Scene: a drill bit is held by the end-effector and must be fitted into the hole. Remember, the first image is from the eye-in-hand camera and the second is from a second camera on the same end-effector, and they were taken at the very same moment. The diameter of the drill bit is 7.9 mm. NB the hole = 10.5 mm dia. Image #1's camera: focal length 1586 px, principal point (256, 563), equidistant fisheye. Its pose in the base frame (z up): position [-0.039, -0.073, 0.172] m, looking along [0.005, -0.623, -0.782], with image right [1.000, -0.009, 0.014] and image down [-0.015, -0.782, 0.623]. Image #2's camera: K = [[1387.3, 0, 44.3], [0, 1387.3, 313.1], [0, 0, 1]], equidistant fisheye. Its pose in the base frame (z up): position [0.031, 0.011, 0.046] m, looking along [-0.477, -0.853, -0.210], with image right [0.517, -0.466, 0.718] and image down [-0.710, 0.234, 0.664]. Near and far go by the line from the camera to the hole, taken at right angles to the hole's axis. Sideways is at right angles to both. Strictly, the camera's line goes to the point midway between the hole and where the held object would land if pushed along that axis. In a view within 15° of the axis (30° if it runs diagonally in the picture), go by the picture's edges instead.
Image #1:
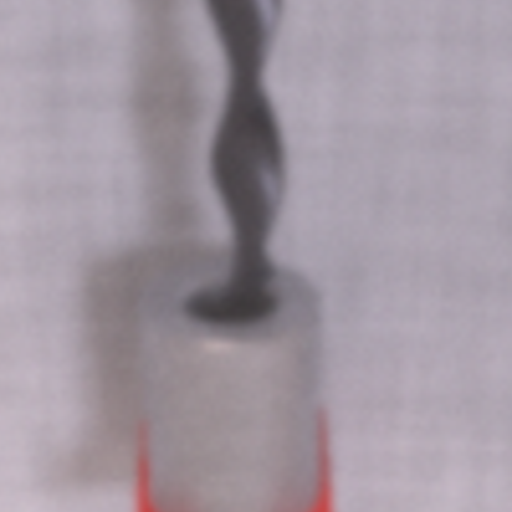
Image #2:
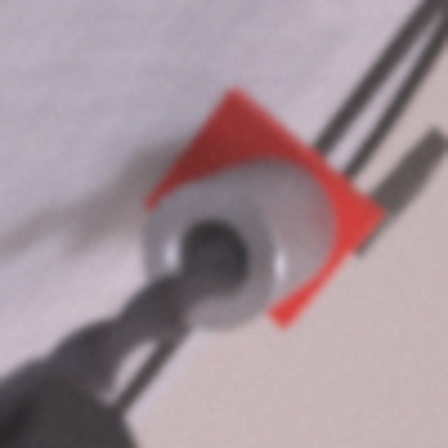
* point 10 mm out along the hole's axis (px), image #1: (228, 217)
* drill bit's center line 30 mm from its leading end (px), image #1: (243, 22)

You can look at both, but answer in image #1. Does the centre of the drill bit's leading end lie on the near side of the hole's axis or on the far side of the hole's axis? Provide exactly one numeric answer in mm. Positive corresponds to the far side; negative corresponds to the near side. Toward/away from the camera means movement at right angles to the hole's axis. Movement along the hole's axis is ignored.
-3.1

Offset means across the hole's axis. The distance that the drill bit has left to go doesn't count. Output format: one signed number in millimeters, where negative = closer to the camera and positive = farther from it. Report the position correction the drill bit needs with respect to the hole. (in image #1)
3.1
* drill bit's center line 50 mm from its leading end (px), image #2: (57, 387)
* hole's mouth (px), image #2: (209, 258)
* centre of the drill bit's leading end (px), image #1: (250, 282)
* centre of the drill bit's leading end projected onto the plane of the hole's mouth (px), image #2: (236, 262)
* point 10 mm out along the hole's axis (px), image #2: (180, 274)
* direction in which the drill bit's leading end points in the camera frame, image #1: [0.02, 0.76, 0.65]
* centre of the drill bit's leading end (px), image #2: (226, 267)
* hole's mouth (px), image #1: (230, 298)
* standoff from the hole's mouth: 3.6 mm

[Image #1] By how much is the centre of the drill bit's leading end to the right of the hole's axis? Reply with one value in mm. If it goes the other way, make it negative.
+2.2
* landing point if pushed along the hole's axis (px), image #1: (250, 311)

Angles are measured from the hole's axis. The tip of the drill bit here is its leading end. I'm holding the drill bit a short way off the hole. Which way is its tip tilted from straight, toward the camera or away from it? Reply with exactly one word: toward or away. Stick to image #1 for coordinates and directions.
away
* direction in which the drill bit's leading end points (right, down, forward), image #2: [0.45, -0.26, 0.85]
